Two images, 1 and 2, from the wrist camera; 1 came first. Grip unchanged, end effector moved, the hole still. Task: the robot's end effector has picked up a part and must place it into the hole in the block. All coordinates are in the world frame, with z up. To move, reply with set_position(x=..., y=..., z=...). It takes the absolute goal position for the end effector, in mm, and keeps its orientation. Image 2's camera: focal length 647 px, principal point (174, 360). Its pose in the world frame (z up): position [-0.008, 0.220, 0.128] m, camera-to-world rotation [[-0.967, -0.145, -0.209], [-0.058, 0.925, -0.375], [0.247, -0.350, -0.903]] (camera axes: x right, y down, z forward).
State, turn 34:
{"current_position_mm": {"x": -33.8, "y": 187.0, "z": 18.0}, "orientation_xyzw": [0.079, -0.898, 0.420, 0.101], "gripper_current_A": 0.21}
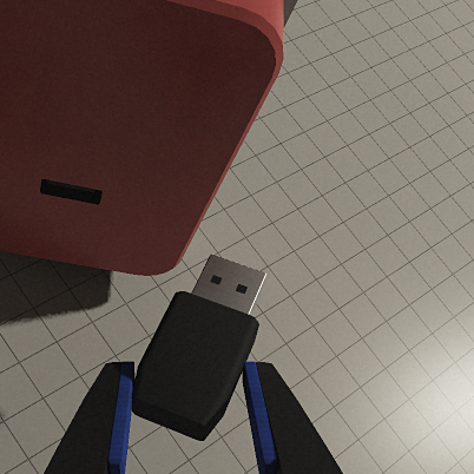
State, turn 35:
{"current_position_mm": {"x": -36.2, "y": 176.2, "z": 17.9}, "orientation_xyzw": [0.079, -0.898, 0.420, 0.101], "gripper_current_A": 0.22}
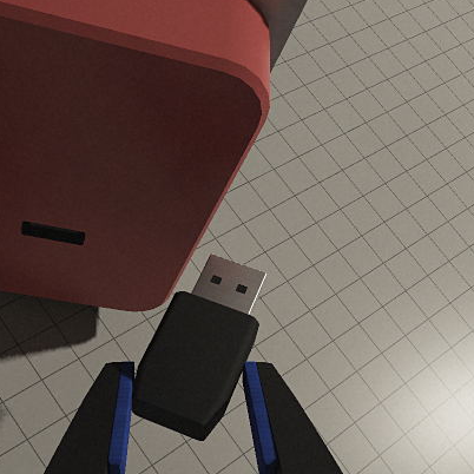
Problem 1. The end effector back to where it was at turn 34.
set_position(x=-33.8, y=187.0, z=18.0)
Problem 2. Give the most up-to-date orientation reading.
[0.079, -0.898, 0.420, 0.101]
